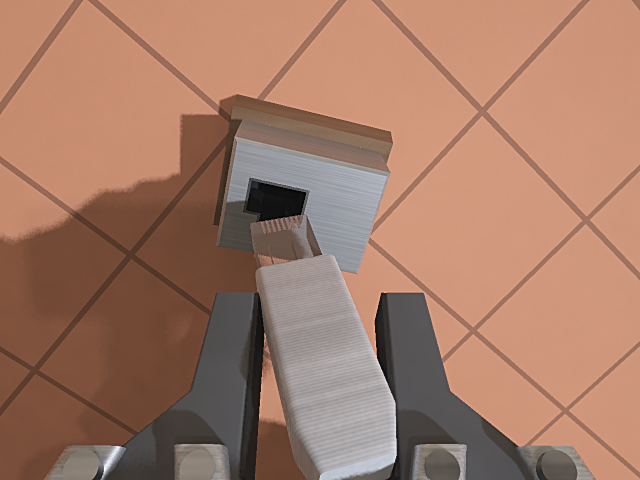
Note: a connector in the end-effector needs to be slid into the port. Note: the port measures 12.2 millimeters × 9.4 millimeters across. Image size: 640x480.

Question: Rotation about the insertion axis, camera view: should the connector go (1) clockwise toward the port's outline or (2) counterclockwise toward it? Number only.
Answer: 1
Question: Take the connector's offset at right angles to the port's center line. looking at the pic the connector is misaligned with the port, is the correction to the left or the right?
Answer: to the left
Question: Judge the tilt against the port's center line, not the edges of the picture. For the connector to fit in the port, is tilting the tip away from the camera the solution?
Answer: Yes
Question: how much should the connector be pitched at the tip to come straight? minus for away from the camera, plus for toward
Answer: -15°
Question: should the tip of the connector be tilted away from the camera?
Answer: yes
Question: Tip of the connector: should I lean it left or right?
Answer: Right.
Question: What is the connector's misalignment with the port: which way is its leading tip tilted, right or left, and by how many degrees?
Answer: Left, 15 degrees
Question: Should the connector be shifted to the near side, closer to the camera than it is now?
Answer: Yes
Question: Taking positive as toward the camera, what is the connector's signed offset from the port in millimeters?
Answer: -2.7 mm
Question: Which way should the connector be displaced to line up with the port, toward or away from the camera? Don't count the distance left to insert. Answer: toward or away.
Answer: toward
